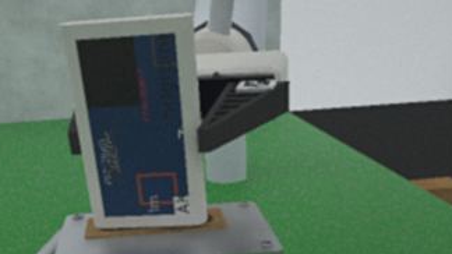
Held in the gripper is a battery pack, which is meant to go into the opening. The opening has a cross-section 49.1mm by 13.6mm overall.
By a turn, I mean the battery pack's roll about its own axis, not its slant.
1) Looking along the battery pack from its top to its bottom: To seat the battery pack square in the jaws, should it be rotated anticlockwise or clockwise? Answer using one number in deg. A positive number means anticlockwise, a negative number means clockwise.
-7
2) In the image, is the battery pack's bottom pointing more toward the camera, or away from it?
Away
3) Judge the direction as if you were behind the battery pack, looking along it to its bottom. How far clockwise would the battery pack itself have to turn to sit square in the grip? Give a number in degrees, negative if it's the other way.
7
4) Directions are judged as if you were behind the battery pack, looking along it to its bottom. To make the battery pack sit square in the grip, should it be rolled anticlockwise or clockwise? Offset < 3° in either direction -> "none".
Clockwise
